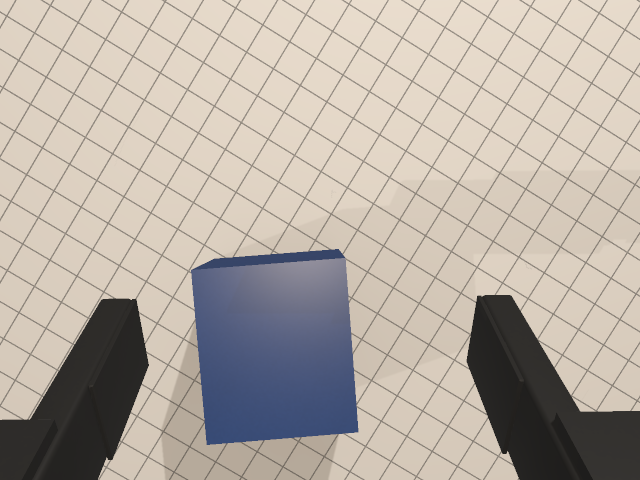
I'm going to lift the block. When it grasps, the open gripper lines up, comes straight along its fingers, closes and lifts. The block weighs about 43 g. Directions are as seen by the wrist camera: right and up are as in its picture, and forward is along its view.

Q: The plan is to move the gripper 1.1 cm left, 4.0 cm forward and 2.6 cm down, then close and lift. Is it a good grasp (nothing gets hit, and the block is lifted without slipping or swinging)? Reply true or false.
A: true

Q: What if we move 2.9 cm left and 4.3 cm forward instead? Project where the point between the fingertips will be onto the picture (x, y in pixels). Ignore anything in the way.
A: (207, 305)

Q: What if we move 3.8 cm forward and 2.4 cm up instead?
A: (312, 219)

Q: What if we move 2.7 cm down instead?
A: (308, 466)

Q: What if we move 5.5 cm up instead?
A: (308, 56)

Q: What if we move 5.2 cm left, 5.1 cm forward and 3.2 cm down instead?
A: (136, 408)

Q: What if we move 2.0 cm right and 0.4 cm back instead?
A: (411, 334)
